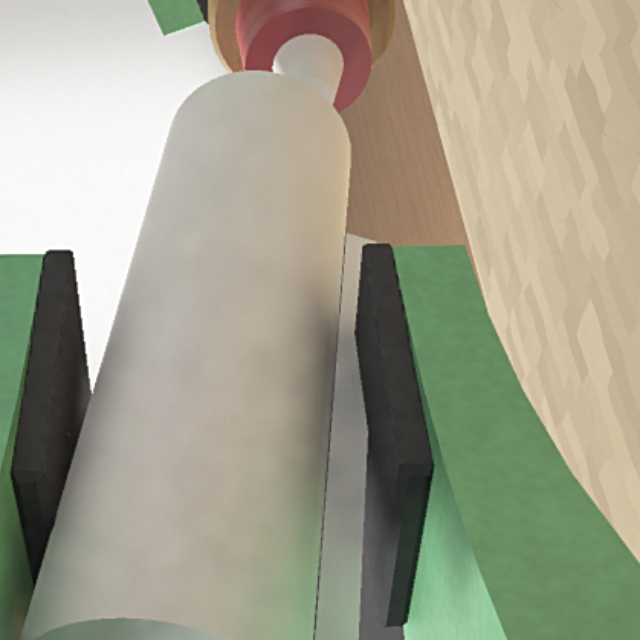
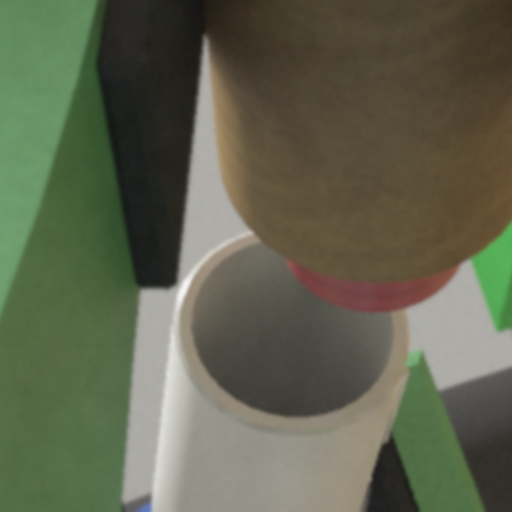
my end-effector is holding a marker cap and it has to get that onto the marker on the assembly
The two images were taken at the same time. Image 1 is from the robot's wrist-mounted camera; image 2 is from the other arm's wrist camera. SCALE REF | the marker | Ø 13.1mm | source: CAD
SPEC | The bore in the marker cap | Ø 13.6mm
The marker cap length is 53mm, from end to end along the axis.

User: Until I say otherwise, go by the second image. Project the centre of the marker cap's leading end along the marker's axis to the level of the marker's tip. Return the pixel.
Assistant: [291, 276]

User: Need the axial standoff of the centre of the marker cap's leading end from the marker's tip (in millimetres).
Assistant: 6.1

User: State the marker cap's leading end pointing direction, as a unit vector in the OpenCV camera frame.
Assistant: [0.15, -0.70, -0.69]

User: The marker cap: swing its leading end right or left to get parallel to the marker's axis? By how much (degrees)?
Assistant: 8 deg left

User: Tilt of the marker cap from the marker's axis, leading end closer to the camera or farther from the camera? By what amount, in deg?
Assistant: 2 deg farther

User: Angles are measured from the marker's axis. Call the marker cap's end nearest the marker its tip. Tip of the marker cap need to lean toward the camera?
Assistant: Yes

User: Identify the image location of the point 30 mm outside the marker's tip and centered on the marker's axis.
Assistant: [366, 476]

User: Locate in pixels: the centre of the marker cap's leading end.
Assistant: [293, 324]

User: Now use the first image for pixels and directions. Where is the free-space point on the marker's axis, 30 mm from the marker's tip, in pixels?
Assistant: [342, 321]

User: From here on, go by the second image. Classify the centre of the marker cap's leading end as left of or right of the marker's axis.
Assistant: Left

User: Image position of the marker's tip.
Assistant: [372, 274]

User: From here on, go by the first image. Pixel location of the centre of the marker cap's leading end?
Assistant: [258, 151]

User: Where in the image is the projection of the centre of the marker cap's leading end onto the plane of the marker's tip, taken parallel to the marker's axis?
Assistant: [256, 113]

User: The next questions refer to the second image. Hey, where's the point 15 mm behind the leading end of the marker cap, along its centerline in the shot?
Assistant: [270, 433]

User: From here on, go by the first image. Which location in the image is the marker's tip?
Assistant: [312, 98]

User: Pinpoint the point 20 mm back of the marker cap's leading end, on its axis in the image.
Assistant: [231, 301]
